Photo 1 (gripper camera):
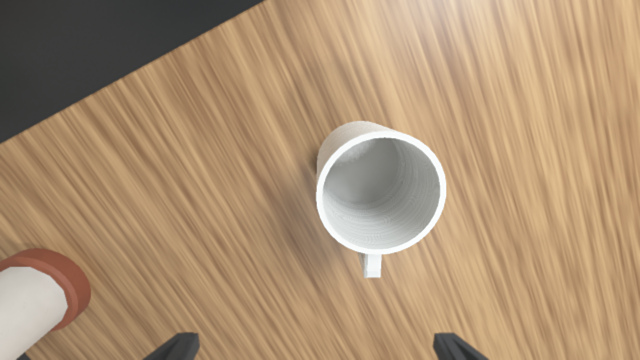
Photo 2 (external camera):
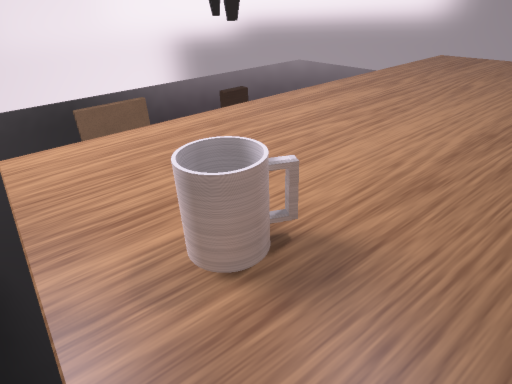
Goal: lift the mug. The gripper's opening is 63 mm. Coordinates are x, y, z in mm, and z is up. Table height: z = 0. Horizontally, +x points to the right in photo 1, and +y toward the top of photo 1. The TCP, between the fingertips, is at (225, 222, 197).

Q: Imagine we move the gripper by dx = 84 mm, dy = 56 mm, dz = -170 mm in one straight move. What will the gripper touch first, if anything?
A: The mug

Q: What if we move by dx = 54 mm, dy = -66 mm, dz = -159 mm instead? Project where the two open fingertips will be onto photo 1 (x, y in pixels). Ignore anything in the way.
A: (343, 252) and (413, 252)

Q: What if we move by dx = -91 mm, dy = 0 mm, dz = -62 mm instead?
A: (64, 235) and (195, 235)

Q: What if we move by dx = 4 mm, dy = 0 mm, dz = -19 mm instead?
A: (233, 292) and (420, 292)

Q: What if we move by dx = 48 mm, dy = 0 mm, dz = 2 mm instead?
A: (381, 345) and (618, 345)

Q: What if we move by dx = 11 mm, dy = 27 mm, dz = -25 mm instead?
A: (255, 211) and (445, 212)
